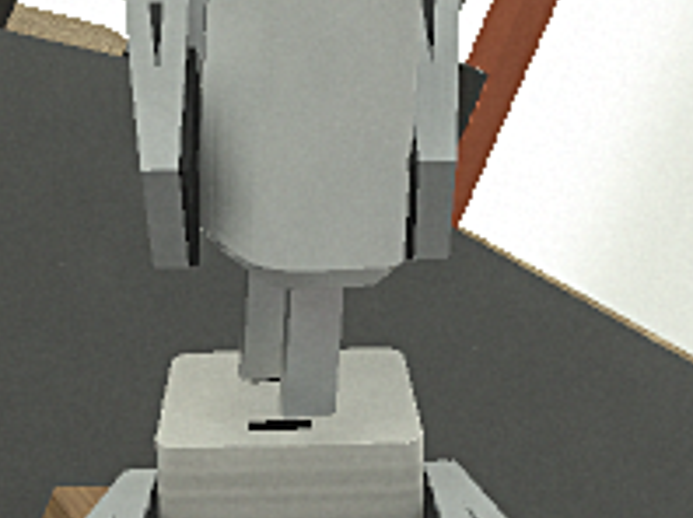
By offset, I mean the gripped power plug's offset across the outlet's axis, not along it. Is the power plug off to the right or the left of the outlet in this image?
The right
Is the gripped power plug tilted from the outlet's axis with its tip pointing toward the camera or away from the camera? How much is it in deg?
toward, 5°
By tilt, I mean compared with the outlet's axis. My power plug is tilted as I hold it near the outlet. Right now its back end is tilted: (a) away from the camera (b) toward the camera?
a
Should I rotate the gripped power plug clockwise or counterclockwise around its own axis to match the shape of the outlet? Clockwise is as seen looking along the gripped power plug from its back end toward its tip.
clockwise
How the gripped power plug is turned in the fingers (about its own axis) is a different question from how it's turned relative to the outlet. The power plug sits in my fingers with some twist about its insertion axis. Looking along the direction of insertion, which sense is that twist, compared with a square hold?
Counterclockwise
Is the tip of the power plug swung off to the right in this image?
No.
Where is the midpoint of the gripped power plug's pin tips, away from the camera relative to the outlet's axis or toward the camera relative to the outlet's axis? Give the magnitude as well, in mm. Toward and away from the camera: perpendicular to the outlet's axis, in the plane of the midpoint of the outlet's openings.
toward, 4.3 mm
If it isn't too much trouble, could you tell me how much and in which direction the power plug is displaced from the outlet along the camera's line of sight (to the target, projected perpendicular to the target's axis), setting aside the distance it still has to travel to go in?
4.3 mm toward the camera
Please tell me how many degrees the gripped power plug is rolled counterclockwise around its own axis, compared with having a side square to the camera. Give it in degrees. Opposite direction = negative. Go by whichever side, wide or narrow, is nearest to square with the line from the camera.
24
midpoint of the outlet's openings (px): (279, 400)
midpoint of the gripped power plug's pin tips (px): (284, 396)
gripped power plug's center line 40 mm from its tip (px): (306, 52)
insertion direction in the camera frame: [0.02, 0.99, 0.14]
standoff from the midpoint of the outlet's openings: 2.5 mm
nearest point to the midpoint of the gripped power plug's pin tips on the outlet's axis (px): (279, 380)
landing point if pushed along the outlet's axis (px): (285, 416)
